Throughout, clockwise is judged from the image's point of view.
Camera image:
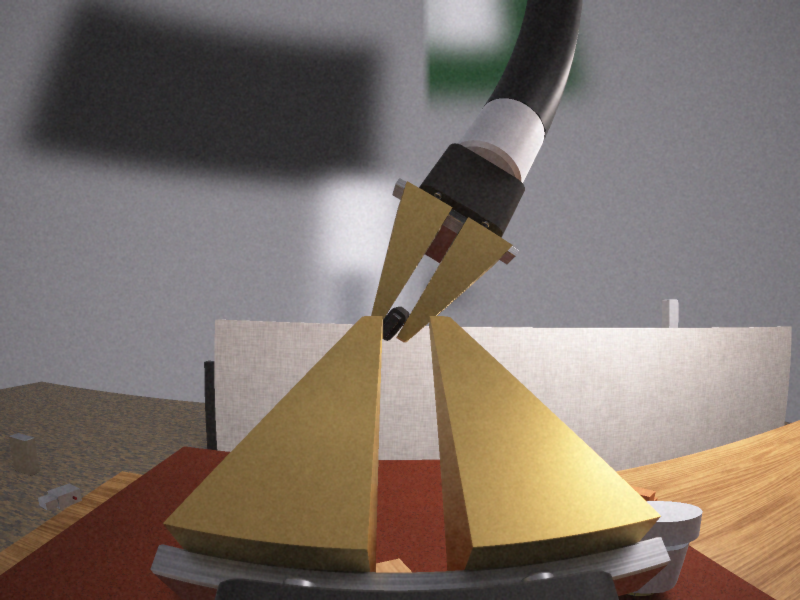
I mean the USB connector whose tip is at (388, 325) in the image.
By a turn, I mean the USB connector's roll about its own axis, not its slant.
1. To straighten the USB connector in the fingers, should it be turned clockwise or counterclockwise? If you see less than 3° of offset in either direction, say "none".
counterclockwise
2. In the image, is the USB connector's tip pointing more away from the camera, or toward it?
toward
